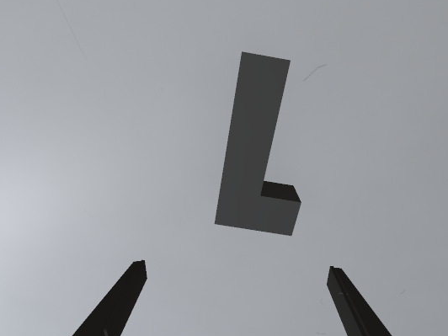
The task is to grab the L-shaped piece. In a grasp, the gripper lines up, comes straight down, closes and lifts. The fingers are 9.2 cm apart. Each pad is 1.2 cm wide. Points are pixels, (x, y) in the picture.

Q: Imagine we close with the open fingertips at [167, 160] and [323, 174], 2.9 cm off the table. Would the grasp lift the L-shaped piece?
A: No.
